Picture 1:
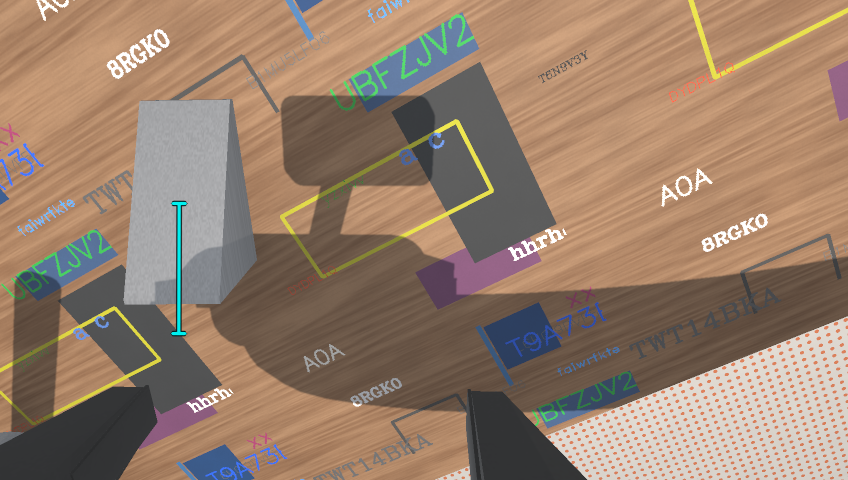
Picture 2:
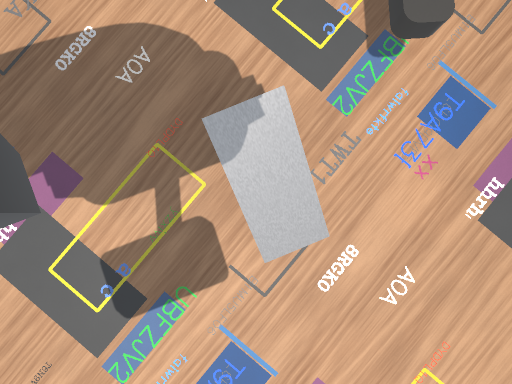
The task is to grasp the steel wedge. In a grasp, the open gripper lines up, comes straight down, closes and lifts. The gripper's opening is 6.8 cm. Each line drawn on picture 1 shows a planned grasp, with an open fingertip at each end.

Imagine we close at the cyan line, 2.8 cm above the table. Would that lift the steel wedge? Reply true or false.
false
